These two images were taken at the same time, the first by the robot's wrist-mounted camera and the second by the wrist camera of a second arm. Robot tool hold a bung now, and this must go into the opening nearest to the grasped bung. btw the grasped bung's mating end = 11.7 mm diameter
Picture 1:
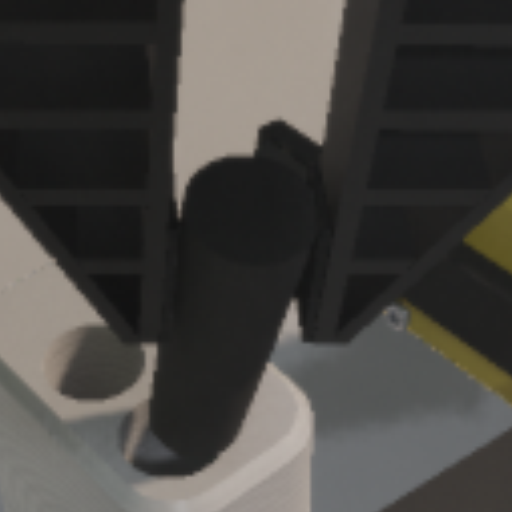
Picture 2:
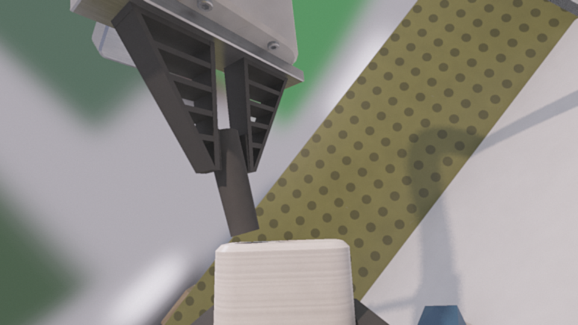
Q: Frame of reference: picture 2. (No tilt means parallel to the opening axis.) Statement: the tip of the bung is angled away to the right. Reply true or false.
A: true
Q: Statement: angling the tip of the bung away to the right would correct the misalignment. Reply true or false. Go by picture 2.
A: false
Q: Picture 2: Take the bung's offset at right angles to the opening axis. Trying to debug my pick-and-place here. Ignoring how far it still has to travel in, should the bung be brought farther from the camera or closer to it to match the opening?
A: Farther
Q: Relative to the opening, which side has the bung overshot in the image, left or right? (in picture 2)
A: Left
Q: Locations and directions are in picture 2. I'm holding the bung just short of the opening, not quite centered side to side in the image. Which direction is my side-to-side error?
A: Leftward.
